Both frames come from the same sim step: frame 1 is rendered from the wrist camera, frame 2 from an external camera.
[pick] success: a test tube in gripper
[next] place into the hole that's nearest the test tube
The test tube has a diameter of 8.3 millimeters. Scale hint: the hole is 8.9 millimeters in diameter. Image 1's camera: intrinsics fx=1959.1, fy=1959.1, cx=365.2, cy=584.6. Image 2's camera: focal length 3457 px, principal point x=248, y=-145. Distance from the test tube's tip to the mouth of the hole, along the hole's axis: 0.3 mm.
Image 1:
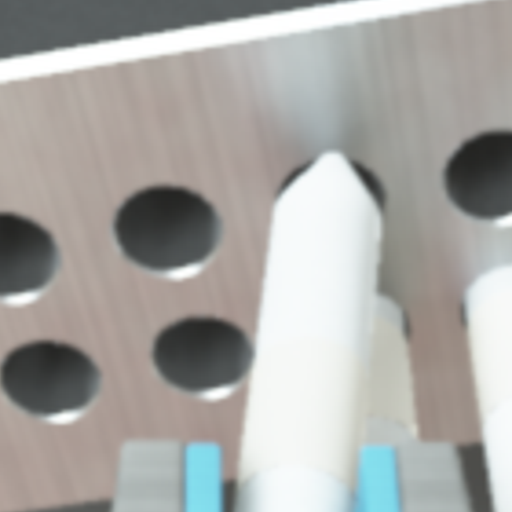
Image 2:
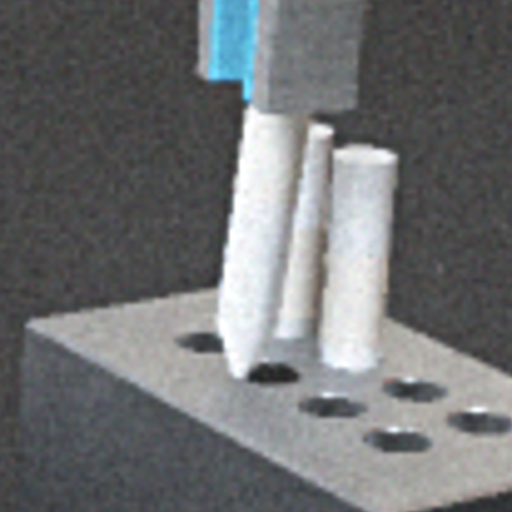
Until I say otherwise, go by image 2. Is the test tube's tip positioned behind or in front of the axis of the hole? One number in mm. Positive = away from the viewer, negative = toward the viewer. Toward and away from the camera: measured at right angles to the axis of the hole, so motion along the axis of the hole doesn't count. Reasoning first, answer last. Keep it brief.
Image 2: tip at x=240, y=374, hole at x=269, y=373
Image 1: tip at x=333, y=163, hole at x=331, y=205
Let g be the gap along the axis, d the offset away from image 2's camera, and s the offset to the right in image 2
s ≈ -3.8 mm
In image 2 it looks -0.4 mm out along the axis: 0.94 g + 0.33 d = -0.4
In image 1 it looks 0.4 mm across the axis (right is positive): 0.85 d - 0.53 s = 0.4
Solving: g = 0.2 mm, d = -1.9 mm
So: -1.9
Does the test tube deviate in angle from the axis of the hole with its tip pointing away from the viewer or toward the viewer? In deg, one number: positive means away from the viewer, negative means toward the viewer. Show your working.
If it were straight, the test tube would be seen about 71° from end-on
It's seen about 66° from end-on
Its back end leans 71 - 66 = 5° toward the viewer, so its tip points away from the viewer
So: +5
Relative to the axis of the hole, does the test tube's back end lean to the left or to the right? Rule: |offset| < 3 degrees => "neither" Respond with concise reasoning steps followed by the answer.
Tip at x=240, y=374
30 mm back along its center line: x=271, y=164
If it were straight, that would be at x=254, y=156
The difference has a component of 17.7 px to the right
At about 7.64 px/mm, that's 17.7 / 7.64 = 2.3 mm
Its back end leans asin(2.3 / 30) = 4° that way, so its tip points to the left
So: Right
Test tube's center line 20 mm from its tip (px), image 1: x=316, y=326
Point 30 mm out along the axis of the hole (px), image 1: x=351, y=452
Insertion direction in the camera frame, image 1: [-0.06, -0.73, 0.68]
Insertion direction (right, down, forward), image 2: [-0.06, 0.98, 0.19]
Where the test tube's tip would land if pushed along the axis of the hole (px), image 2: x=240, y=376
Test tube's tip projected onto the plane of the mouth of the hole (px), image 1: x=333, y=161
